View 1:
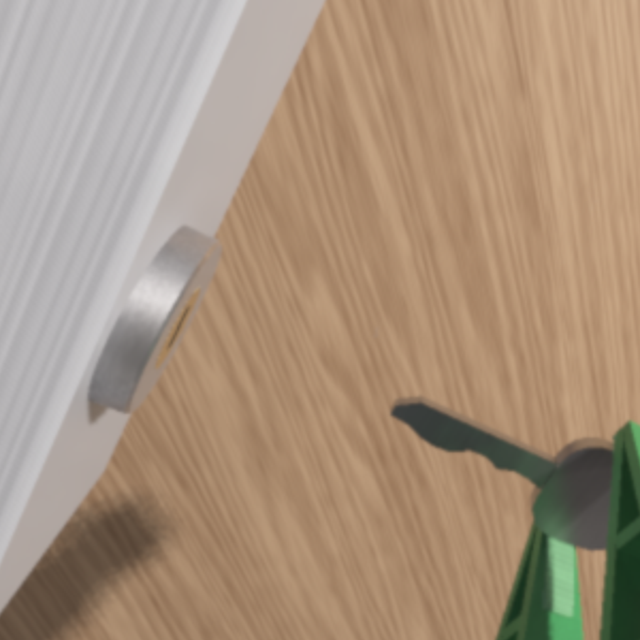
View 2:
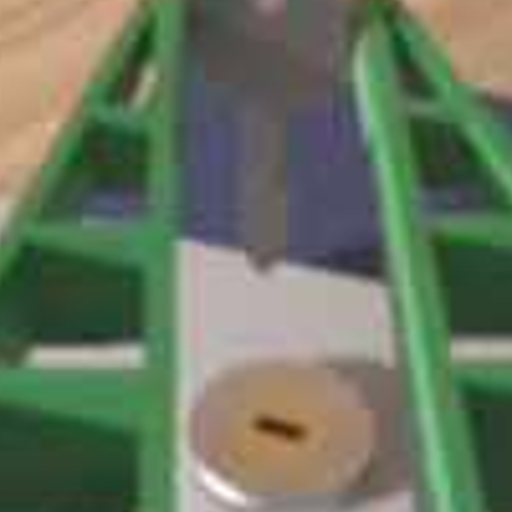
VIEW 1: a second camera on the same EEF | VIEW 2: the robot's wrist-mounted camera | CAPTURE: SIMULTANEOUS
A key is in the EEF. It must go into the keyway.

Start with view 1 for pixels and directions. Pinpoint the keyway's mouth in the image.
(177, 327)
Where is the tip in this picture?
(392, 406)
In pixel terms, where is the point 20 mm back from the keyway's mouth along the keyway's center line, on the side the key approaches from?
(326, 392)
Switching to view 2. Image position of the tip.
(266, 268)
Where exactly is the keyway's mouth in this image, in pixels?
(279, 428)
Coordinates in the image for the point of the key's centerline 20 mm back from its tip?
(268, 145)
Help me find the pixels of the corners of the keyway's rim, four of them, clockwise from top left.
(258, 414), (306, 427), (301, 442), (252, 430)
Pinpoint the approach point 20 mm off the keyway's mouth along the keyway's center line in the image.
(282, 323)
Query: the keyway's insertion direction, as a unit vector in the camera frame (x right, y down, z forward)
[0.01, 0.81, 0.59]
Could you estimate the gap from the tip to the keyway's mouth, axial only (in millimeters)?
29.1 mm
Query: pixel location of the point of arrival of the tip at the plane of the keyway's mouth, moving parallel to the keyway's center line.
(264, 424)
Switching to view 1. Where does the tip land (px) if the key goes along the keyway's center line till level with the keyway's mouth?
(184, 314)
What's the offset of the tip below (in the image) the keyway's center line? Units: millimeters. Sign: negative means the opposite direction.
-1.9
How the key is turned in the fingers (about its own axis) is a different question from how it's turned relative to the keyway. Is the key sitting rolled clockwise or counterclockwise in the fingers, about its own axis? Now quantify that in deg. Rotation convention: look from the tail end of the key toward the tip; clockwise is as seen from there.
clockwise, 18.6°
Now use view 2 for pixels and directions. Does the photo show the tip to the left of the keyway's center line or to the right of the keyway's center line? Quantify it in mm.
left, 2.0 mm
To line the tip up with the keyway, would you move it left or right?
right
